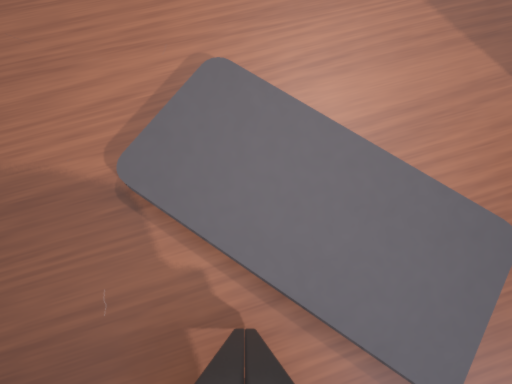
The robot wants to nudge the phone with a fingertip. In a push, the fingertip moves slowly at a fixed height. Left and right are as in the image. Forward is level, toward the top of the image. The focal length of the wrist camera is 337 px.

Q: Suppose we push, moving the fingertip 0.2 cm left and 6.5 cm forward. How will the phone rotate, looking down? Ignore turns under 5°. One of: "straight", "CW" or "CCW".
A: CW
